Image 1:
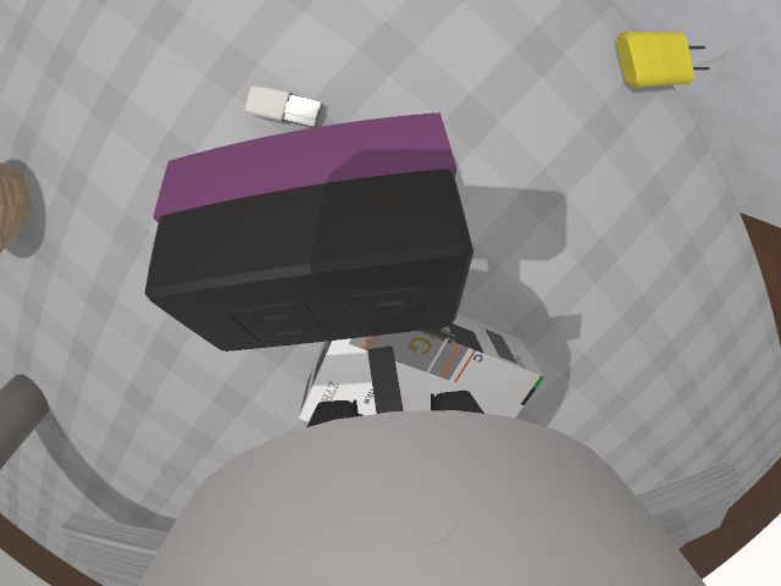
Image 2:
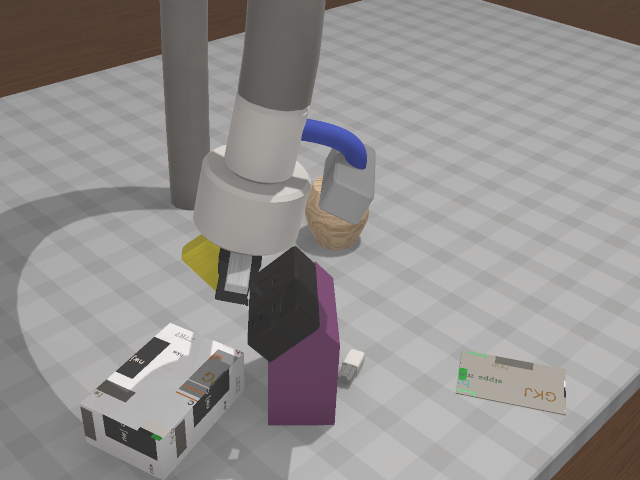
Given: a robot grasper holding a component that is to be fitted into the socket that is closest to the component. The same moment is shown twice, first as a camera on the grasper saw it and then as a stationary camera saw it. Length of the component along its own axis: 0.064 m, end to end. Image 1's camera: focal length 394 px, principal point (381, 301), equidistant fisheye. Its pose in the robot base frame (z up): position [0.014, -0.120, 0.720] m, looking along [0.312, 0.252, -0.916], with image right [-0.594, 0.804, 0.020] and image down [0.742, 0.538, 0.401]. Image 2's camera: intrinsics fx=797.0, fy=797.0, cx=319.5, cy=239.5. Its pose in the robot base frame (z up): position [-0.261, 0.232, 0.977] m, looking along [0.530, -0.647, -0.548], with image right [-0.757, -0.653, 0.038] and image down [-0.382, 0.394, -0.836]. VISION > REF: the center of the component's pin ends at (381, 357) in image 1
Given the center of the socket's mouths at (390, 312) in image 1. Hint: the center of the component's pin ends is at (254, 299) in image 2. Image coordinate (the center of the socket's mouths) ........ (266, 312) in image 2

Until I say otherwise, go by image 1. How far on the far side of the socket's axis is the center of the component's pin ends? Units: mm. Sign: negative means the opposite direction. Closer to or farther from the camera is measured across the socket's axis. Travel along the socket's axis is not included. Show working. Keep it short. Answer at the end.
Image 1: tip at (381, 357), socket at (390, 312)
Image 2: tip at (254, 299), socket at (266, 312)
Let g be the gap along the axis, d the offset away from image 1's camera, and s the offset to the right in image 1
s ≈ -3.6 mm
In image 1 it looks 11.4 mm out along the axis: 0.93 g + 0.37 d + 0.01 s = 11.4
In image 2 it looks -1.7 mm across the axis (down is positive): 0.86 d + 0.51 s = -1.7
Solving: g = 12.2 mm, d = 0.2 mm
Answer: 0.2
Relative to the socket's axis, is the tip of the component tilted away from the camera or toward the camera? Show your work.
If it were straight, the component would be seen about 74° from end-on
It's seen about 69° from end-on
Its back end leans 74 - 69 = 5° toward the camera, so its tip points away from the camera
Answer: away
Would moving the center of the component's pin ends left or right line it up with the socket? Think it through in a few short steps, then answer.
Tip at (381, 357), socket at (390, 312)
Gap along the axis ≈ 12.2 mm
Pushed straight in, it lands at (377, 314)
Its miss has a component of 13.3 px left
Scale that way ≈ 3.66 px/mm
Offset = 13.3 / 3.66 = 3.6 mm
Answer: right
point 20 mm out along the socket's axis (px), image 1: (398, 384)
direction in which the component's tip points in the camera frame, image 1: [-0.14, -0.87, 0.48]
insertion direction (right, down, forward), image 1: [-0.10, -0.91, 0.40]
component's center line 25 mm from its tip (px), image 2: (232, 277)
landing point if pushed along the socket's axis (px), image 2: (266, 309)
